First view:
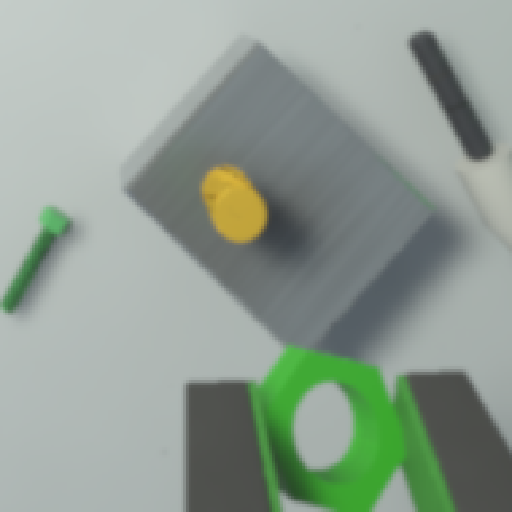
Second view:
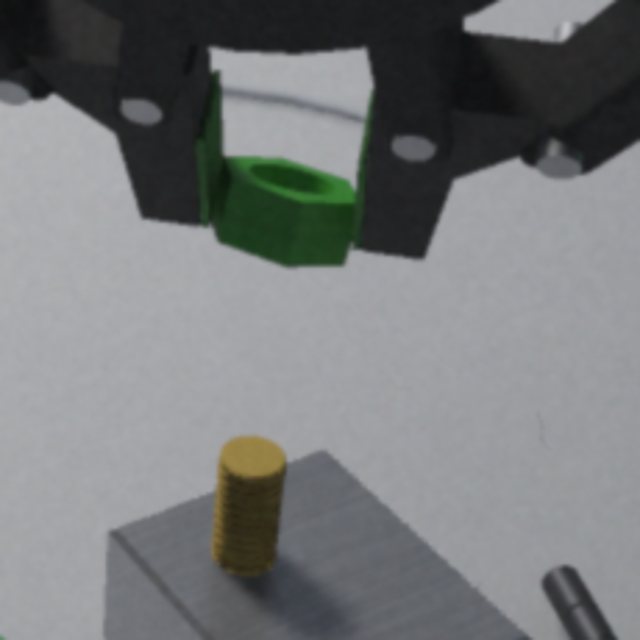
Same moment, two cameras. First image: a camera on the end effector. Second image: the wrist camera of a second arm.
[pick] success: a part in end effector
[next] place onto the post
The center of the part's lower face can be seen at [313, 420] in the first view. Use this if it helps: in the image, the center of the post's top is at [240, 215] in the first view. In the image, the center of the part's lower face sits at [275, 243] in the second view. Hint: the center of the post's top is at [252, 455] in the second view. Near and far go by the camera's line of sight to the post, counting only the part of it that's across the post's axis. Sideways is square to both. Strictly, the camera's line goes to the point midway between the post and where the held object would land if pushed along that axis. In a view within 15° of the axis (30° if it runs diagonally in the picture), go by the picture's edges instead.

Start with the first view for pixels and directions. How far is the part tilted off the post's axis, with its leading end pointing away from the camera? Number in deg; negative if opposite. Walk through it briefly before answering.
Leading end at [313, 420]
10 mm back along its center line: [341, 434]
If it were straight, that would be at [333, 461]
The difference has a component of 17.4 px towards the camera
At about 8.9 px/mm, that's 17.4 / 8.9 = 2.0 mm
Its tail end leans asin(2.0 / 10) = 12° that way, so its leading end points away from the camera
Final answer: +12
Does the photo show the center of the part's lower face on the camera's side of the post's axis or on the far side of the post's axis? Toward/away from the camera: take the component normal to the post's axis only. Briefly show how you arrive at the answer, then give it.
The first view: leading end at [313, 420], post at [240, 215]
The second view: leading end at [275, 243], post at [252, 455]
Let g be the gap along the axis, d the offset away from the first view's camera, and s the offset to the right in the first view
s ≈ -4.7 mm
In the first view it looks 25.7 mm out along the axis: 0.28 g + 0.96 d + 0.04 s = 25.7
In the second view it looks 26.2 mm out along the axis: 0.77 g - 0.59 d + 0.22 s = 26.2
Solving: g = 45.8 mm, d = 13.6 mm
Final answer: far side
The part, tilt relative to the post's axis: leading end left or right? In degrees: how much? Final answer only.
14° left
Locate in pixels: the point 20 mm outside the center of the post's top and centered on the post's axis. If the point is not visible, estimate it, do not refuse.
[259, 247]
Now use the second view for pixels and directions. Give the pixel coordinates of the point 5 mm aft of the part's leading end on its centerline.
[285, 205]
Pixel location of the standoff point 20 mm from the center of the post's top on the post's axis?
[263, 342]
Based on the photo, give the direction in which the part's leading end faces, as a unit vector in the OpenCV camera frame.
[-0.20, 0.93, 0.32]
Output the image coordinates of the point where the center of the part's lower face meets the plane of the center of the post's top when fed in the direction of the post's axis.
[248, 522]
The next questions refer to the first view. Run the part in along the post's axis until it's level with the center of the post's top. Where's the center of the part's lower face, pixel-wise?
[254, 297]
